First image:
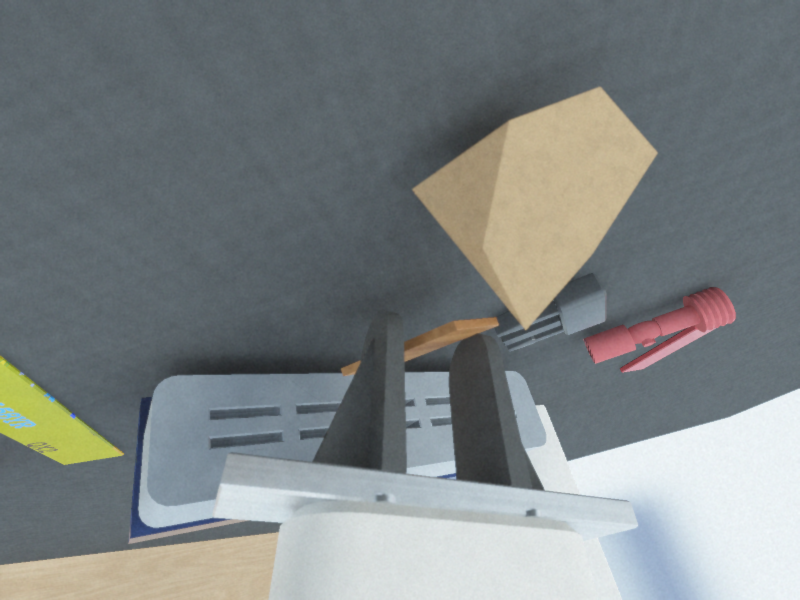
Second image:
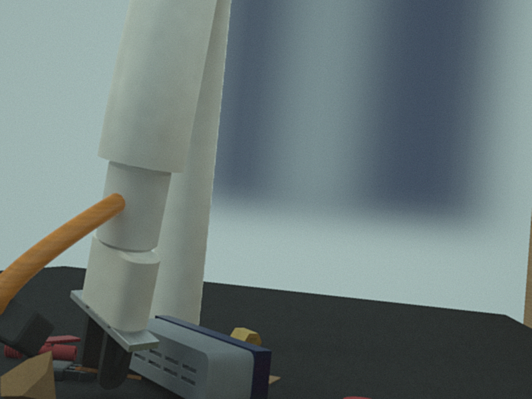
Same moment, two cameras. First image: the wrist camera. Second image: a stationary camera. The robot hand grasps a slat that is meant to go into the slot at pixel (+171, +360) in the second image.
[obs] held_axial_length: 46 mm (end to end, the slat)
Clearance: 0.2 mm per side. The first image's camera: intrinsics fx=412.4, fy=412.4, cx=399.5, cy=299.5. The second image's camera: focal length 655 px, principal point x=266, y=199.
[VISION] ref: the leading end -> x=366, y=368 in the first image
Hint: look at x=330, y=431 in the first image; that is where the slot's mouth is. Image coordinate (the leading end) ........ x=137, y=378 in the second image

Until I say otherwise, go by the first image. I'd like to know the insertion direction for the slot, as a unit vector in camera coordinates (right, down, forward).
[-0.50, 0.53, 0.69]
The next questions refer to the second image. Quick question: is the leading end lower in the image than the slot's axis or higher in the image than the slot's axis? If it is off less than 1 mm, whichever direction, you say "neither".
lower
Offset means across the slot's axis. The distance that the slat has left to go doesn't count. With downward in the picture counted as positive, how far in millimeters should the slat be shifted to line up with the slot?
-11.6 mm
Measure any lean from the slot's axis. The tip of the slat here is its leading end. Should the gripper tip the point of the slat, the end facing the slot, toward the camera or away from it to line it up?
Away from it
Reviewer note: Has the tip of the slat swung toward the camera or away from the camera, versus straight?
The tip has swung 11.0° toward the camera.
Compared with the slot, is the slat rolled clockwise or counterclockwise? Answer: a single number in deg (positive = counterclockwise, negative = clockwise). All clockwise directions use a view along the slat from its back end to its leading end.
12.1
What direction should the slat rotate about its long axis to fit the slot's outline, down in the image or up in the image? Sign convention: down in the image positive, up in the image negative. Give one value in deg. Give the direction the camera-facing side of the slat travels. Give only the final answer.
12.1
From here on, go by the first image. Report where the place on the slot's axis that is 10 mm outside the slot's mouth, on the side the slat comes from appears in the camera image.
x=341, y=422
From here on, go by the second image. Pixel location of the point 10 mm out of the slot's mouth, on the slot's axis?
x=159, y=361
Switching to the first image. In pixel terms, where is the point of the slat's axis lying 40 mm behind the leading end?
x=461, y=329
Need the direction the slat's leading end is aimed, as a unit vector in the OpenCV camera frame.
[-0.70, 0.36, 0.61]
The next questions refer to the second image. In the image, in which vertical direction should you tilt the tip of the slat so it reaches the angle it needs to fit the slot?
Up
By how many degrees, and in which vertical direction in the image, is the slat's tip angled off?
11.3° down
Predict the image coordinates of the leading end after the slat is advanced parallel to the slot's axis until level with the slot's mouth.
x=166, y=376
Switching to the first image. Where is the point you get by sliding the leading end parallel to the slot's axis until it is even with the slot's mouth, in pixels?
x=337, y=394
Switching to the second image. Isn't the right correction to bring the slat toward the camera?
Yes
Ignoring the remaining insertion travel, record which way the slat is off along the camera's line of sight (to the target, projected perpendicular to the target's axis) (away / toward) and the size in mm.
Away, 8.0 mm
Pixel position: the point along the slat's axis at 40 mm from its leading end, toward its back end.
x=85, y=369
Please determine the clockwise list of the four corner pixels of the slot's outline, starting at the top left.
x=164, y=356, x=178, y=362, x=177, y=365, x=164, y=359
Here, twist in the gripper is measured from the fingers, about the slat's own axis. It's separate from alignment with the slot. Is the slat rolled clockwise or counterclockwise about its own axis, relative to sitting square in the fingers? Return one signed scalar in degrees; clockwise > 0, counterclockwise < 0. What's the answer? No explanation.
-26.3
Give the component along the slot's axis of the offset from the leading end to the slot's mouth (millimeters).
24.3 mm
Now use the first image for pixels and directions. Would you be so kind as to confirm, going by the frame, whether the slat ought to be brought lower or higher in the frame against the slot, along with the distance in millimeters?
Lower, 14.0 mm
